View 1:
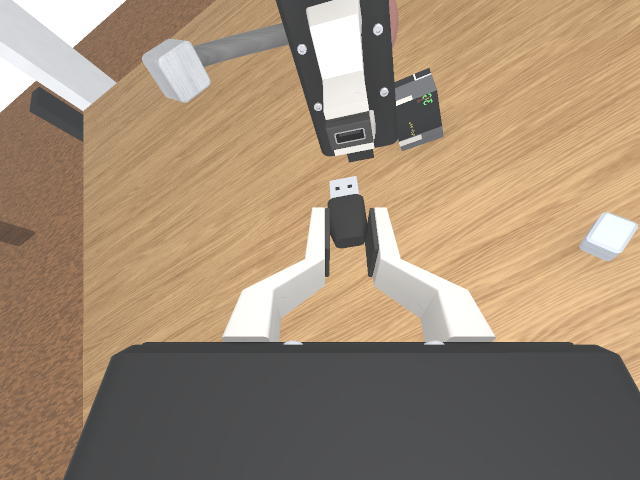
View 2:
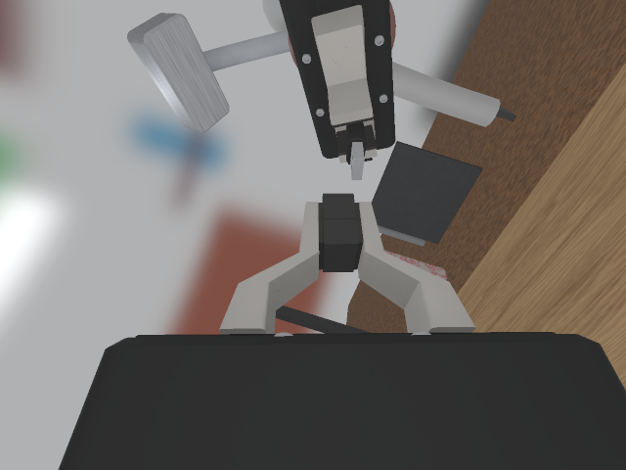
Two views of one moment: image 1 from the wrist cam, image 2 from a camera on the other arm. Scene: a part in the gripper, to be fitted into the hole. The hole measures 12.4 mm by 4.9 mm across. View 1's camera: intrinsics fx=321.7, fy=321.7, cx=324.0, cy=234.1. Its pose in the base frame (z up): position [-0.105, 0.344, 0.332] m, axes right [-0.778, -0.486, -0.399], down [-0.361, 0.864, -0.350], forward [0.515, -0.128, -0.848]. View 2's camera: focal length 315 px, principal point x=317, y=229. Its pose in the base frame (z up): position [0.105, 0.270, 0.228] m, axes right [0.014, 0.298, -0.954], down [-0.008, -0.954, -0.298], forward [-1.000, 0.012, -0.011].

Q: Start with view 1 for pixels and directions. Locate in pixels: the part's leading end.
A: x=343, y=181
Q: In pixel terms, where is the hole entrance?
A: x=350, y=136
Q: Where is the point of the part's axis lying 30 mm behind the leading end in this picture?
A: x=349, y=236
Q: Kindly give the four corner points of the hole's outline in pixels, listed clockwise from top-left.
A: x=335, y=134, x=363, y=128, x=364, y=137, x=337, y=143
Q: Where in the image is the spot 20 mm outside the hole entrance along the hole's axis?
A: x=352, y=165
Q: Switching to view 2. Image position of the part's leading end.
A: x=357, y=170
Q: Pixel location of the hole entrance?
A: x=336, y=209
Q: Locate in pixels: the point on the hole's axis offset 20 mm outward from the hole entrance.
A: x=334, y=175
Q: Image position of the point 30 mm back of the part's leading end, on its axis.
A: x=354, y=130
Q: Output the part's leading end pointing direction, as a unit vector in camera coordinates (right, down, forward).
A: [-0.02, 0.78, -0.63]
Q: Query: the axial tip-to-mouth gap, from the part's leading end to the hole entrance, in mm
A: 17.8 mm
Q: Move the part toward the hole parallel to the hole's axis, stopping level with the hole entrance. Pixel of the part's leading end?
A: x=361, y=200
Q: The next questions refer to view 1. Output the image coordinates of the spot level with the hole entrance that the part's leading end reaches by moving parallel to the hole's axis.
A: x=342, y=155
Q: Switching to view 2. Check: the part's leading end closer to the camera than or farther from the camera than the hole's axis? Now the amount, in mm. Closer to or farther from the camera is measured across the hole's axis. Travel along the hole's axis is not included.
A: closer, 3.9 mm
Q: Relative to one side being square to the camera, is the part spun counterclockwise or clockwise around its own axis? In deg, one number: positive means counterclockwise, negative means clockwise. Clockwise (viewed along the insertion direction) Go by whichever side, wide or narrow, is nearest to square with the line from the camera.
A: +10
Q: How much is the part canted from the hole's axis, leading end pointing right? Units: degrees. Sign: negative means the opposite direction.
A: -1
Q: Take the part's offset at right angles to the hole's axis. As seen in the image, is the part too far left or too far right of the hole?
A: Too far right
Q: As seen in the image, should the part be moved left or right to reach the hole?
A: Left
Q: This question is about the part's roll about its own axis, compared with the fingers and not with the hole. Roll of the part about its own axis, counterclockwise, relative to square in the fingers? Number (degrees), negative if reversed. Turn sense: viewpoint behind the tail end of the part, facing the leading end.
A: +13
